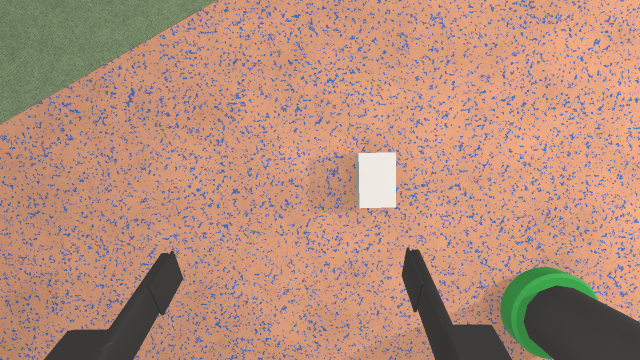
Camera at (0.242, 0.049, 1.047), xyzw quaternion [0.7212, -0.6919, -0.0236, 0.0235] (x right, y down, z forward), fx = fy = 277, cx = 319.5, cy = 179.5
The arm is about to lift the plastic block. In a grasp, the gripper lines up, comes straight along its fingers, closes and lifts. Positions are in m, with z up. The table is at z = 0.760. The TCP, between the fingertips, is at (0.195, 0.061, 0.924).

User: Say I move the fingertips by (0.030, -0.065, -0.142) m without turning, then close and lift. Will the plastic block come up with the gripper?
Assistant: Yes.
